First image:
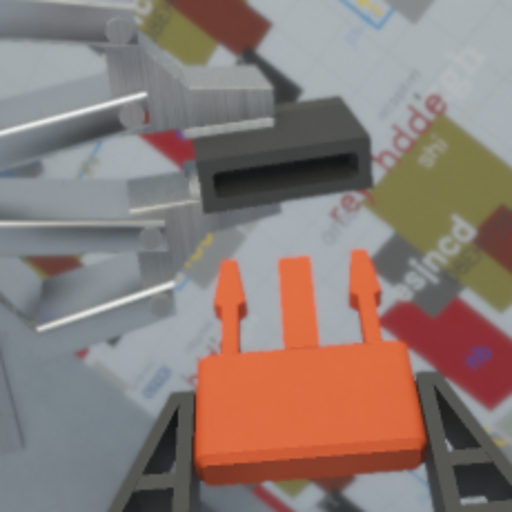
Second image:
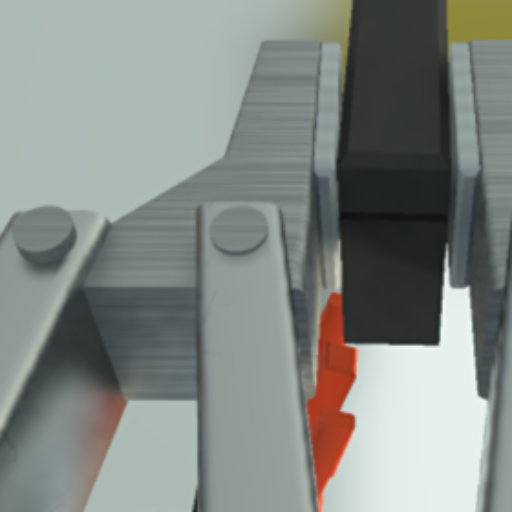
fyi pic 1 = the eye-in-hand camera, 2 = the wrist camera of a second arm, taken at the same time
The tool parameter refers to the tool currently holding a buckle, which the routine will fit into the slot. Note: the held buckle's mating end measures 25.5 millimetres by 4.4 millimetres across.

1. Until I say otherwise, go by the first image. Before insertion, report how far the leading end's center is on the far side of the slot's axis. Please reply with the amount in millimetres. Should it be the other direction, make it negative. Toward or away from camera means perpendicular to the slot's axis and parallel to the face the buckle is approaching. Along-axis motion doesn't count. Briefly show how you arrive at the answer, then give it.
The first image: leading end at (294, 264), slot at (286, 175)
The second image: leading end at (342, 356), slot at (395, 236)
Let g be the gap along the axis, d the offset away from the first image's camera, and s the offset to the right in the first image
s ≈ -4.0 mm
In the first image it looks 13.5 mm out along the axis: 0.4 g + 0.92 d + 0.03 s = 13.5
In the second image it looks 15.7 mm out along the axis: 0.68 g - 0.17 d - 0.71 s = 15.7
Solving: g = 20.4 mm, d = 5.9 mm
Final answer: 5.9
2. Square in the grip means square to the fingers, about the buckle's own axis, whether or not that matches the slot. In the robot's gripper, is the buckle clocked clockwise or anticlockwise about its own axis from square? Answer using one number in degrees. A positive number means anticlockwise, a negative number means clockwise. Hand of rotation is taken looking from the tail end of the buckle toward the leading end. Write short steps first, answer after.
Across its leading end, its midline runs from (222, 270) to (366, 258)
Square in the fingers, that would run from (222, 270) to (366, 258)
So it's rolled about 0°
Final answer: 0
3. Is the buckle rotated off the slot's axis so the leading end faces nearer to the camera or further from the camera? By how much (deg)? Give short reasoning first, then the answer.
If it were straight, the buckle would be seen about 30° from end-on
It's seen about 48° from end-on
Its tail end leans 48 - 30 = 18° further from the camera, so its leading end points nearer to the camera
Final answer: 18° nearer
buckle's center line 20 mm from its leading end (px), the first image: (303, 369)
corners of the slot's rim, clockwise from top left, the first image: (212, 172), (357, 151), (359, 177), (215, 199)
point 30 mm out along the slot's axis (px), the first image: (318, 251)
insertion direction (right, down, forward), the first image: [-0.14, -0.39, 0.91]
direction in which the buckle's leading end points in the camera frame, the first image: [-0.05, -0.68, 0.73]
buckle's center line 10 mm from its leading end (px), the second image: (320, 404)
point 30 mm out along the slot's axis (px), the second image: (393, 383)
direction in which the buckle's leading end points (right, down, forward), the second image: [0.33, -0.77, -0.55]
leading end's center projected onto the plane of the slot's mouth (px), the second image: (337, 251)
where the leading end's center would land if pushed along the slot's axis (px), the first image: (276, 211)
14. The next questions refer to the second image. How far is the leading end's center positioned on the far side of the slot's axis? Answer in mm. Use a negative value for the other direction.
-2.2
